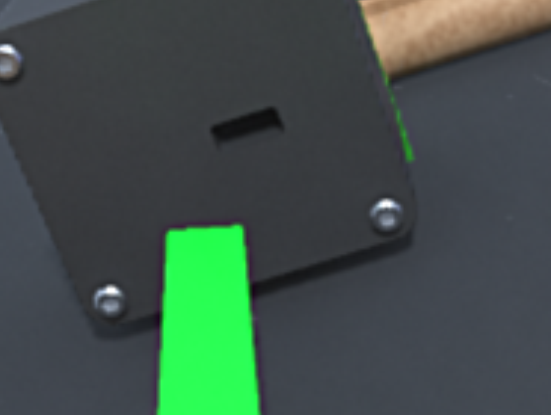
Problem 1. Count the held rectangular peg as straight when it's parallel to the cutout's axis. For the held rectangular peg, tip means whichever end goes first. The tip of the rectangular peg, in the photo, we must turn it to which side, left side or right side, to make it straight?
right

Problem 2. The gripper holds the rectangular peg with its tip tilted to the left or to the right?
The tip is tilted to the left.

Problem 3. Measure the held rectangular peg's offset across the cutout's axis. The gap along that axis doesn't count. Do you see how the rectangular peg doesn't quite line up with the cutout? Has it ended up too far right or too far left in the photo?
It's ended up too far left.

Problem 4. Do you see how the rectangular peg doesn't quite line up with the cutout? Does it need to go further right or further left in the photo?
It needs to go further right.

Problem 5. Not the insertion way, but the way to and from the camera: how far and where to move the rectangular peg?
3.9 mm closer to the camera

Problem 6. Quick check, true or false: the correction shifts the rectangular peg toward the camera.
True

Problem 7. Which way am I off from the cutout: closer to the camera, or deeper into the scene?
Deeper into the scene.

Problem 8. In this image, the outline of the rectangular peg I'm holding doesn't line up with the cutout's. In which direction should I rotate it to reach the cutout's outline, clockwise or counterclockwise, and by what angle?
Counterclockwise, 17.5°.

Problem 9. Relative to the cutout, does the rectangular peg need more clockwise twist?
No.

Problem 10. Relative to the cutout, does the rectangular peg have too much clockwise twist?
Yes.

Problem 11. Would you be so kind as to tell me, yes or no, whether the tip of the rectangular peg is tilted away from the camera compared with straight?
Yes

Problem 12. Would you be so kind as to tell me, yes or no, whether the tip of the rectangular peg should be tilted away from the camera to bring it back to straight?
No
